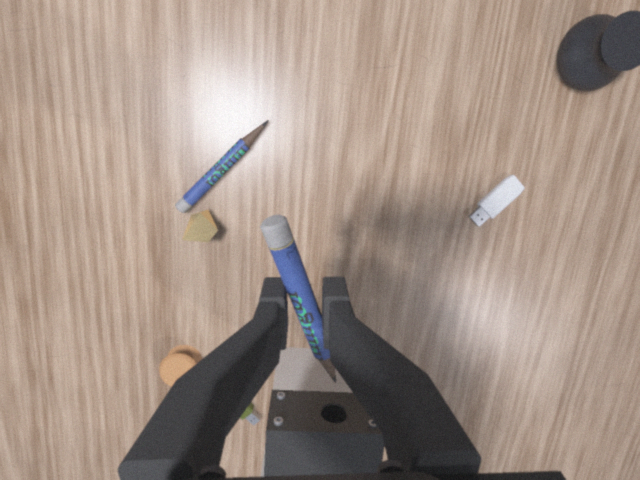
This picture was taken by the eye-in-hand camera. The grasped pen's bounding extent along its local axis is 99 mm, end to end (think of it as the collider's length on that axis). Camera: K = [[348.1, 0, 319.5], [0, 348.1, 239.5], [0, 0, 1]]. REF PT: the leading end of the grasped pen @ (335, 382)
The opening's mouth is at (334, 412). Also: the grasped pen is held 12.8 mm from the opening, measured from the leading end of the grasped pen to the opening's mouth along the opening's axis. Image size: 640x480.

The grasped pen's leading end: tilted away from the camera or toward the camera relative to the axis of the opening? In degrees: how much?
Away, 21°

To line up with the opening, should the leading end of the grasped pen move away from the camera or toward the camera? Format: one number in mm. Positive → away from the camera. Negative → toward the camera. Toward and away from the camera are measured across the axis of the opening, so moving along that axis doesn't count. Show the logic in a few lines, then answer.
Leading end at (335, 382), opening at (334, 412)
Gap along the axis ≈ 12.8 mm
Pushed straight in, it lands at (333, 403)
Its miss has a component of 9.4 px away from the camera
Scale that way ≈ 1.34 px/mm
Offset = 9.4 / 1.34 = 7.0 mm
Final answer: -7.0

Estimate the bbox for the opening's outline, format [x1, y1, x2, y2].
[321, 404, 346, 422]

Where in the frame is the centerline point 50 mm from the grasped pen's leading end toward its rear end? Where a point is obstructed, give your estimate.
(309, 314)

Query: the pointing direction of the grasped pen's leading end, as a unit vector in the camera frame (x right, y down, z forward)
[0.26, 0.82, 0.52]

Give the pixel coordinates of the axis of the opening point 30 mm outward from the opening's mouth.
(339, 360)

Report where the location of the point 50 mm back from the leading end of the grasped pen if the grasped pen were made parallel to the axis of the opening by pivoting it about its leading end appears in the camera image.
(344, 292)

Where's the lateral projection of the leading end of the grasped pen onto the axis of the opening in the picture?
(336, 390)
